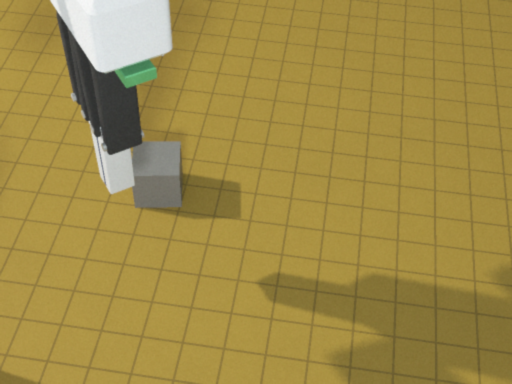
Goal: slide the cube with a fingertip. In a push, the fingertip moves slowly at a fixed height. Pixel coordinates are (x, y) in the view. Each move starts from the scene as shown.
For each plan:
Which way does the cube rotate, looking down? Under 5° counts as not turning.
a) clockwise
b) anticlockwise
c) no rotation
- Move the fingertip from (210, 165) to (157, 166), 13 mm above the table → b
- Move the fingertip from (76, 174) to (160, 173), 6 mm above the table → a
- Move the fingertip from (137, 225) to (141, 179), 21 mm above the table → a
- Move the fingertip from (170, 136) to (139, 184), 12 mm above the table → b
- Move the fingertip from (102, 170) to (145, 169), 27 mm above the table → b
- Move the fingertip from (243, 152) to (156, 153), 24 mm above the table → b
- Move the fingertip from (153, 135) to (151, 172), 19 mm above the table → b
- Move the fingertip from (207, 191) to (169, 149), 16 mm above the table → b
